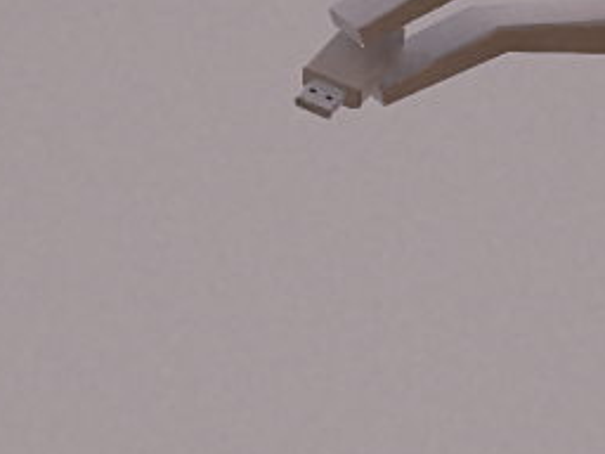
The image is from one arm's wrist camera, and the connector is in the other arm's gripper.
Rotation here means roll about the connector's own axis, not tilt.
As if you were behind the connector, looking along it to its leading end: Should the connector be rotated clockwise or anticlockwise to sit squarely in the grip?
Clockwise
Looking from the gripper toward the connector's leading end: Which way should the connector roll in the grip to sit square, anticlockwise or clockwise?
Clockwise
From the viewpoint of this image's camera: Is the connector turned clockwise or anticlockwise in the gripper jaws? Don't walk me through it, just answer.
Clockwise
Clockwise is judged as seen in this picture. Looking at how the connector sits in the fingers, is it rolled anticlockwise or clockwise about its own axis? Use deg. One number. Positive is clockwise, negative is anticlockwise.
+26.6
